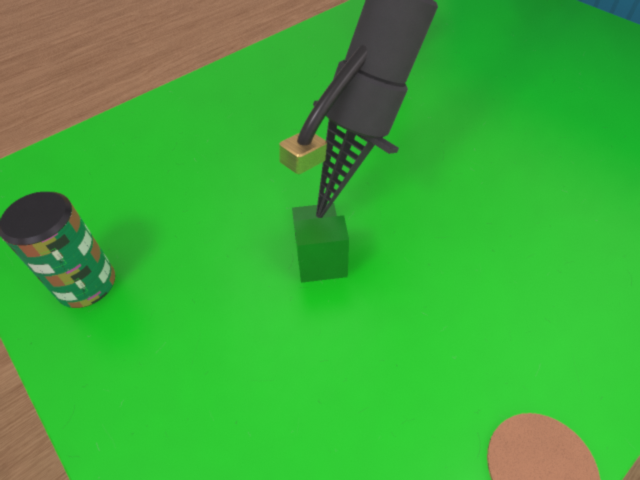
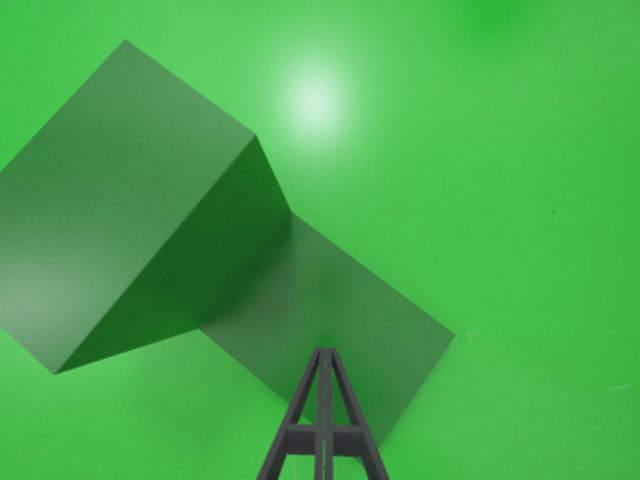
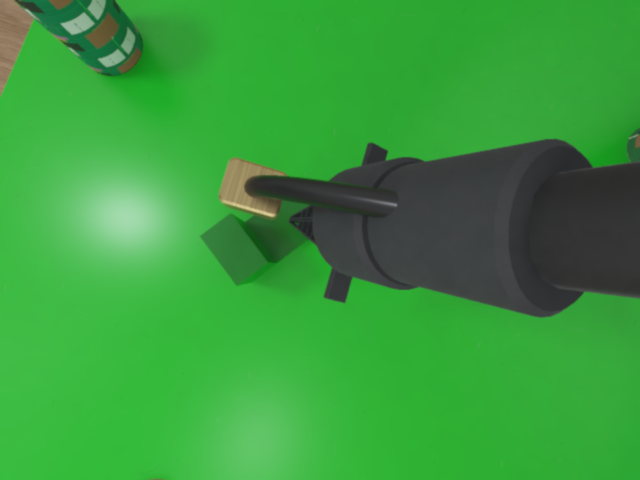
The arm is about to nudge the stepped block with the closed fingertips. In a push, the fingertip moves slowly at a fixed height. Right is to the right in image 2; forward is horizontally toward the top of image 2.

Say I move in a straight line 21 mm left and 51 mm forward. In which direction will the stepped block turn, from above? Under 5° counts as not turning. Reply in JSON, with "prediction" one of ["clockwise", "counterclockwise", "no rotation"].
{"prediction": "counterclockwise"}
